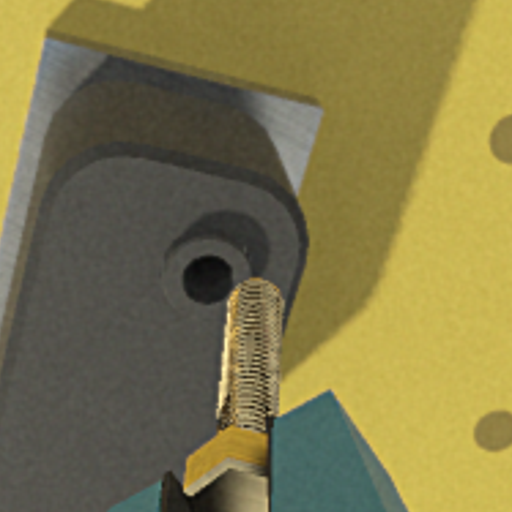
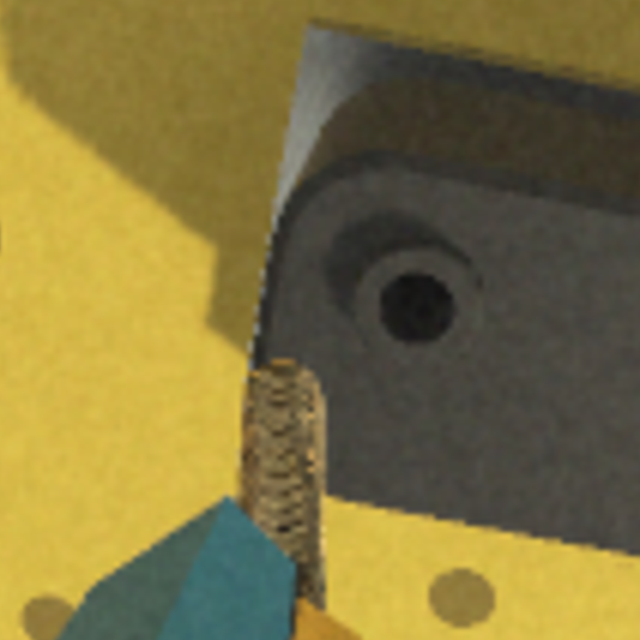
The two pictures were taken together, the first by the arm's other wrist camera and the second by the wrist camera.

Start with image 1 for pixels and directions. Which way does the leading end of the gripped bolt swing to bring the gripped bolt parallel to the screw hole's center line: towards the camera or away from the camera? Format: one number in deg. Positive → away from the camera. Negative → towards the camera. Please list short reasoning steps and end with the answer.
Leading end at (256, 301)
30 mm back along its center line: (245, 459)
If it were straight, that would be at (292, 429)
The difference has a component of 20.9 px away from the camera
At about 9.43 px/mm, that's 20.9 / 9.43 = 2.2 mm
Its back end leans asin(2.2 / 30) = 4° that way, so its leading end points towards the camera
Final answer: 4
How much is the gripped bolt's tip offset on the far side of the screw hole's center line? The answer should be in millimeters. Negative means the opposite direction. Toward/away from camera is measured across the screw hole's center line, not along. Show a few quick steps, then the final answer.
Image 1: leading end at (256, 301), screw hole at (208, 279)
Image 2: leading end at (282, 394), screw hole at (416, 308)
Let g be the gap along the axis, d the offset away from image 1's camera, and s the offset to the right in image 1
s ≈ 4.9 mm
In image 1 it looks 3.4 mm out along the axis: 0.39 g + 0.92 d - 0.03 s = 3.4
In image 2 it looks 8.3 mm out along the axis: 0.35 g - 0.44 d - 0.83 s = 8.3
Solving: g = 26.2 mm, d = -7.3 mm
Final answer: -7.3
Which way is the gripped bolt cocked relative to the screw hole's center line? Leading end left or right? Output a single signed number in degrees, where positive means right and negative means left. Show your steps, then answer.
Leading end at (256, 301)
30 mm back along its center line: (245, 459)
If it were straight, that would be at (292, 429)
The difference has a component of 52.9 px left
At about 10.89 px/mm, that's 52.9 / 10.89 = 4.9 mm
Its back end leans asin(4.9 / 30) = 9° that way, so its leading end points right
Final answer: 9
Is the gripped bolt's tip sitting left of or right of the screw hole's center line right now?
Right
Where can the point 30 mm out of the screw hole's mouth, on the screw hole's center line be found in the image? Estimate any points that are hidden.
(230, 382)
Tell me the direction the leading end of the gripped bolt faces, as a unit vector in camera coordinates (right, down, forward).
[0.04, -0.55, 0.84]
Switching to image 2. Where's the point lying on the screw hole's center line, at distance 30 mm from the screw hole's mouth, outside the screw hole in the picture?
(388, 447)
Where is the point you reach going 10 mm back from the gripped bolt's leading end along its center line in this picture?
(280, 465)
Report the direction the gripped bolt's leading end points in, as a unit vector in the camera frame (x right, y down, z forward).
[-0.11, -0.45, 0.89]
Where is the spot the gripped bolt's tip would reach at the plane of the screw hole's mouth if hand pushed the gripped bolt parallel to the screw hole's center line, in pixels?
(322, 280)
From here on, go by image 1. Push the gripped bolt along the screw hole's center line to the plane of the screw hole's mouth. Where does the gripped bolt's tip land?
(233, 220)
